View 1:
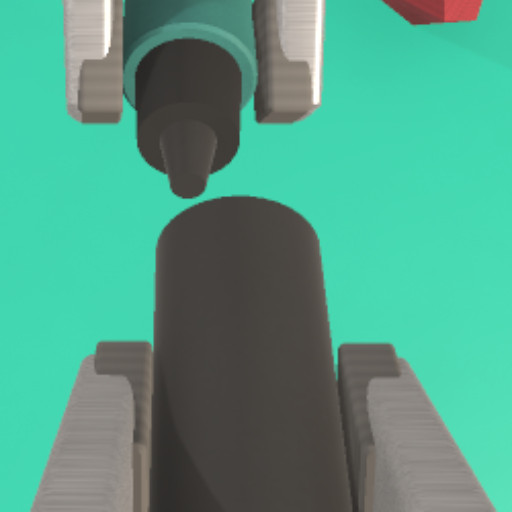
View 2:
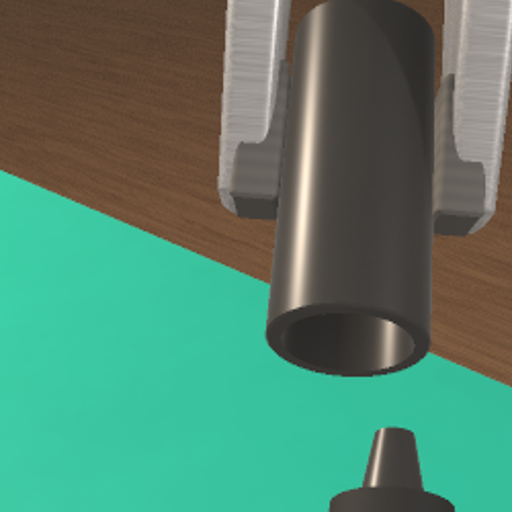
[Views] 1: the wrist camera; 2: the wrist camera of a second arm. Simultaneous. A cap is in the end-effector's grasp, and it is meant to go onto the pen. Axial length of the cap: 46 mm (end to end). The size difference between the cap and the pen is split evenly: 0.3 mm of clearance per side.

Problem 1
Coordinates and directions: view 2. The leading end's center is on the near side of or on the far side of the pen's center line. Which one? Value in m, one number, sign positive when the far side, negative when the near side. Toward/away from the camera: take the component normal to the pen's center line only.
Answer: -0.0003
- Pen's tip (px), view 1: (188, 186)
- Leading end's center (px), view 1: (237, 252)
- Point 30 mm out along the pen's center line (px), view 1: (187, 386)
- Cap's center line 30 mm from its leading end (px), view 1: (248, 481)
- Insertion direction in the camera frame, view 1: [0.02, -0.60, 0.80]
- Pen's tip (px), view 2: (394, 434)
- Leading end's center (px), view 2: (347, 343)
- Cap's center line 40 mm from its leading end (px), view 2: (363, 79)
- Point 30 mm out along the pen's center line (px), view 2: (402, 211)
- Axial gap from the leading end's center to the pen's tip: 0.0109 m
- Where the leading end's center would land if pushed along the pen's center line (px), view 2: (342, 430)
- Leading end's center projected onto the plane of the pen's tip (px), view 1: (234, 187)
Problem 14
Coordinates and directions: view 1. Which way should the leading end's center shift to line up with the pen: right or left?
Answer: Left
